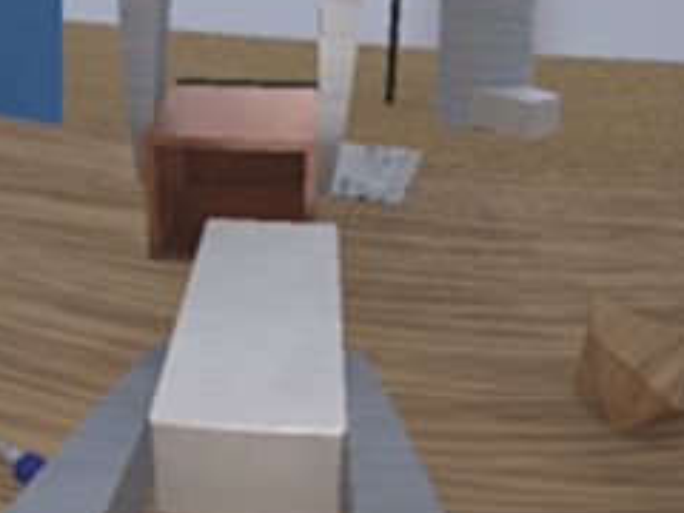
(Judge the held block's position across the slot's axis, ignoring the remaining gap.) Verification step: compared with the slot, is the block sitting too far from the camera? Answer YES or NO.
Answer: YES
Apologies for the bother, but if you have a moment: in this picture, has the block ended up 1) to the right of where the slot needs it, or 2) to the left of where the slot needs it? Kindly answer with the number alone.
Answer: 1
